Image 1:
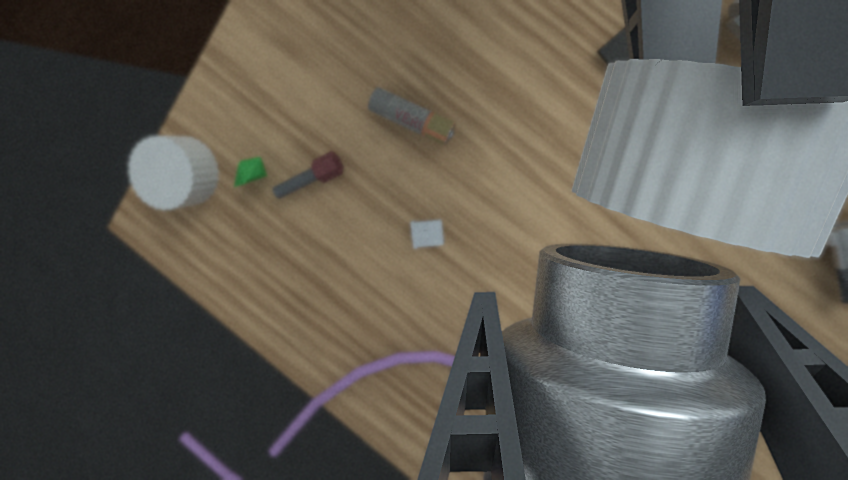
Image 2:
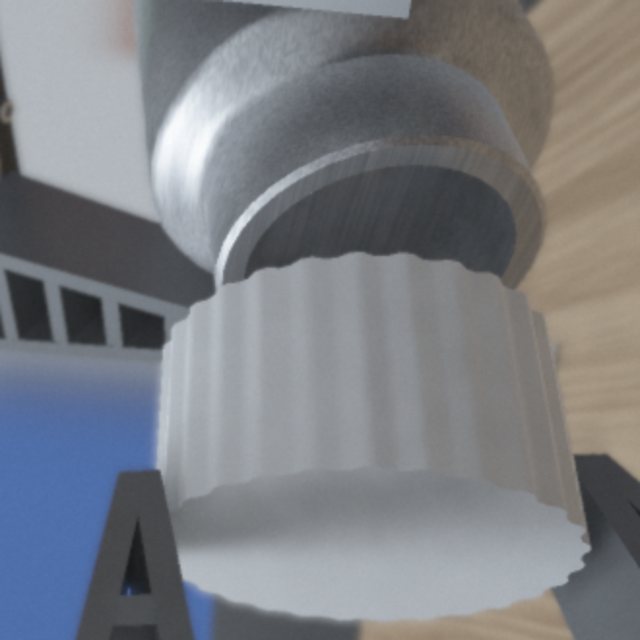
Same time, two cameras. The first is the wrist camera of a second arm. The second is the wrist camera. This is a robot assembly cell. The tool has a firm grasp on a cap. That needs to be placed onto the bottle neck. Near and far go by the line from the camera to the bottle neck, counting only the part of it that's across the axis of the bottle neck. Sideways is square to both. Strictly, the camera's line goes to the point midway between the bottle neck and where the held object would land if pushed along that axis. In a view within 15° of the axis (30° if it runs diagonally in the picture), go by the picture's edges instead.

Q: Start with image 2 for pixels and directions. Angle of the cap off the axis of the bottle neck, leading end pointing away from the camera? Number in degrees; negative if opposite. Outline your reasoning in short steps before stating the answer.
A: If it were straight, the cap would be seen about 52° from end-on
It's seen about 58° from end-on
Its tail end leans 58 - 52 = 6° further from the camera, so its leading end points nearer to the camera
So: -6
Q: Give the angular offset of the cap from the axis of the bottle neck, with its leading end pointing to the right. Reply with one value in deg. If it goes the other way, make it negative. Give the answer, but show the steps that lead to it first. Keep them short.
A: Leading end at (343, 365)
20 mm back along its center line: (351, 509)
If it were straight, that would be at (377, 498)
The difference has a component of 28.1 px to the left
At about 9.24 px/mm, that's 28.1 / 9.24 = 3.0 mm
Its tail end leans asin(3.0 / 20) = 9° that way, so its leading end points to the right
So: 9
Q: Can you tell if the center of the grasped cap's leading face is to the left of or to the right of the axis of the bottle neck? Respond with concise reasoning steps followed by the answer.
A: Leading end at (343, 365), bottle neck at (375, 268)
Gap along the axis ≈ 10.1 mm
Pushed straight on, it lands at (329, 308)
Its miss has a component of 55.0 px to the left
Scale that way ≈ 8.27 px/mm
Offset = 55.0 / 8.27 = 6.7 mm
So: Left
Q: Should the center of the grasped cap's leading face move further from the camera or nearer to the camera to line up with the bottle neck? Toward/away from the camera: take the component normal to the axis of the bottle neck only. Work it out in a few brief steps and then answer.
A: Image 2: leading end at (343, 365), bottle neck at (375, 268)
Image 1: leading end at (683, 217), bottle neck at (632, 258)
Let g be the gap along the axis, d the offset away from image 2's camera, and s the offset to the right in image 2
s ≈ -6.7 mm
In image 2 it looks 10.8 mm out along the axis: 0.73 g + 0.68 d + 0.02 s = 10.8
In image 1 it looks 9.7 mm out along the axis: 0.99 g + 0.09 d + 0.11 s = 9.7
Solving: g = 10.1 mm, d = 5.3 mm
So: Nearer
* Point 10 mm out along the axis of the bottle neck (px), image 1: (639, 212)
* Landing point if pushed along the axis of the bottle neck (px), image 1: (676, 265)
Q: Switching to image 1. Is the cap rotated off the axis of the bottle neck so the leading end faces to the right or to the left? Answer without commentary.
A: Left
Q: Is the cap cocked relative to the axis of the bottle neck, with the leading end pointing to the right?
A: No
